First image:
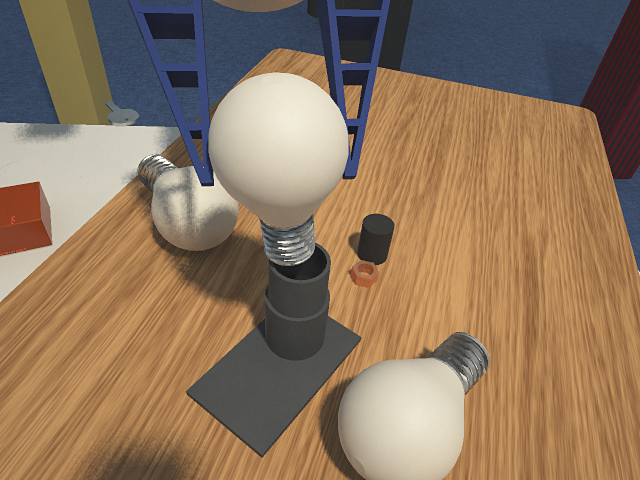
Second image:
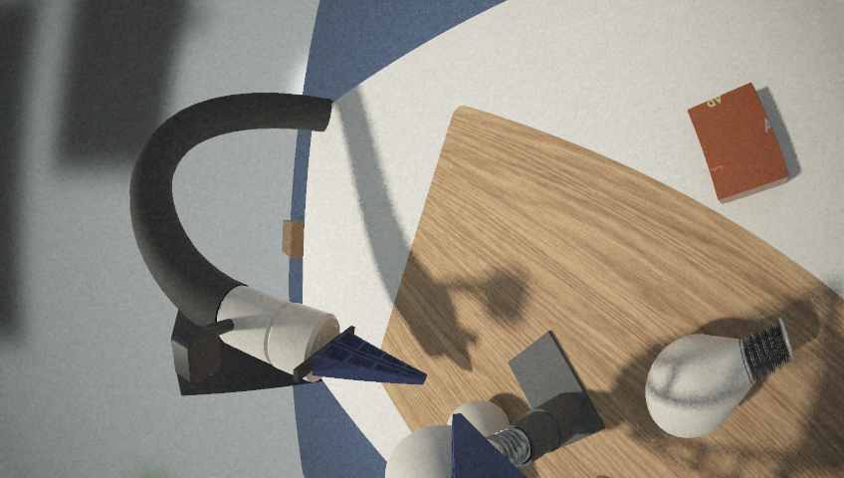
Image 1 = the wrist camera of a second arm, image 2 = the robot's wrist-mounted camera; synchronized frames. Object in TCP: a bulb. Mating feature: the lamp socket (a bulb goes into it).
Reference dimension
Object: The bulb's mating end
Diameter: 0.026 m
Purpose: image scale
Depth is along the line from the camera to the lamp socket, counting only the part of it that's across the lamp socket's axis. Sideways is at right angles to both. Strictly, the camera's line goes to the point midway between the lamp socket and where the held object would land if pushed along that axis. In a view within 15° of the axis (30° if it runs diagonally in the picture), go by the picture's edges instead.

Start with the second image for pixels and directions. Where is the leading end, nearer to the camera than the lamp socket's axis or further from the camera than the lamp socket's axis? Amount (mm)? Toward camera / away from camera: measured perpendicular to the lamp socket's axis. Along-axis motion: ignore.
nearer, 5.9 mm
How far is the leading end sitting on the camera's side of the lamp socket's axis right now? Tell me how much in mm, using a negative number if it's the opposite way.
5.9
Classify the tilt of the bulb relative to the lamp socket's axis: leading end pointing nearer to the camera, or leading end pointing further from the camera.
further
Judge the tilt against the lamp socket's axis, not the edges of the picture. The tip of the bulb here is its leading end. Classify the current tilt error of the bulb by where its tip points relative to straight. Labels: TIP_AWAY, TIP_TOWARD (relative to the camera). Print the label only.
TIP_AWAY
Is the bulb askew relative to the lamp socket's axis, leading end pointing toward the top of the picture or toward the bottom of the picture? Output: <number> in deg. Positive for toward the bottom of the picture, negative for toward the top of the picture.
4
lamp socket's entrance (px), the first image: (299, 260)
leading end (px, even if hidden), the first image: (290, 248)
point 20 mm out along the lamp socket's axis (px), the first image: (301, 230)
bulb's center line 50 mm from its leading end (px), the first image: (281, 165)
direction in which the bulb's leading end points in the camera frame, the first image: [0.03, 0.72, 0.69]
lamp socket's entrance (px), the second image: (515, 446)
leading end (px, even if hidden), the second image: (515, 445)
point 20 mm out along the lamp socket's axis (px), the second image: (494, 458)
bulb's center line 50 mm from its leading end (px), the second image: (455, 471)
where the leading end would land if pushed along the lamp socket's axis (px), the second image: (520, 442)
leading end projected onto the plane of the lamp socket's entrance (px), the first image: (289, 255)
